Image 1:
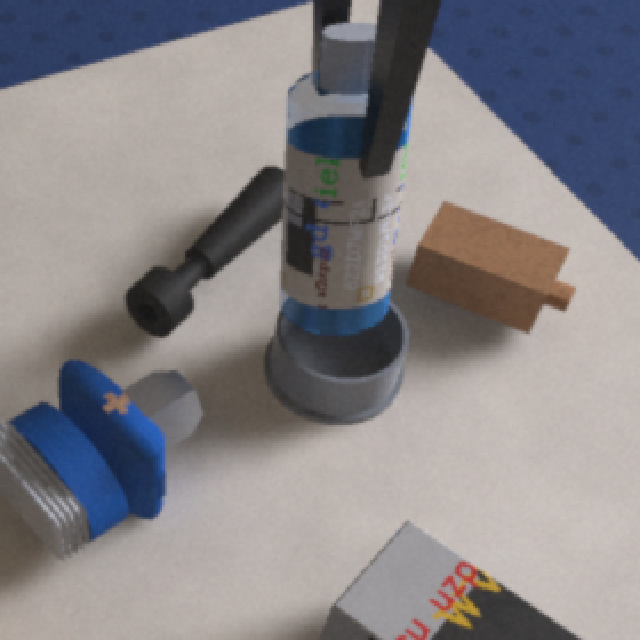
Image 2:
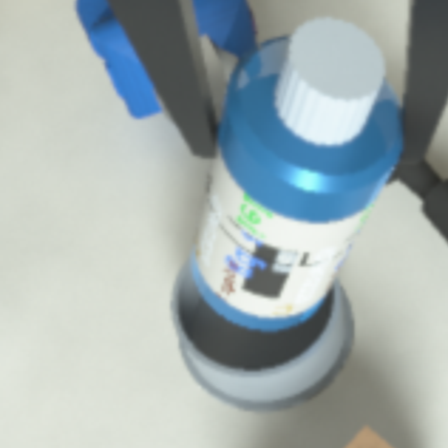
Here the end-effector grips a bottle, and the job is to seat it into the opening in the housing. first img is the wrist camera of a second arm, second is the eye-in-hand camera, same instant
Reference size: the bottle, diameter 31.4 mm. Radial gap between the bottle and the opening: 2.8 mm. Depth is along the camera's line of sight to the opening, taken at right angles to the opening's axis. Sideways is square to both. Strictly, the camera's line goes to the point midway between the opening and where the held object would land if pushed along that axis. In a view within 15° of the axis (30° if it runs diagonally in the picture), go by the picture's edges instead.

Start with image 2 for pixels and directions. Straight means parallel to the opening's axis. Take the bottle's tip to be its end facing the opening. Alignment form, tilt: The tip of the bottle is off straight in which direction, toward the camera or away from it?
The tip is off straight by 7° away from the camera.
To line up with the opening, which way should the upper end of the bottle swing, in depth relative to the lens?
Away from the lens
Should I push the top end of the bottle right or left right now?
Left
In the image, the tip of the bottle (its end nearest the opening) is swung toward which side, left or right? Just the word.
left
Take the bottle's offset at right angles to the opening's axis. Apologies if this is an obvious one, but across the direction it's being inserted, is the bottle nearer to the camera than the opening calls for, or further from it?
further
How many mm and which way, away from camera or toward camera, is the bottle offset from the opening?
2.8 mm away from the camera.
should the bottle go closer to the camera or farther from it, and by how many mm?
closer to the camera, 2.8 mm
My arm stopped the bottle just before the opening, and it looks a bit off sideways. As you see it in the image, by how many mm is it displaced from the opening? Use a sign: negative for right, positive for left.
-3.0 mm
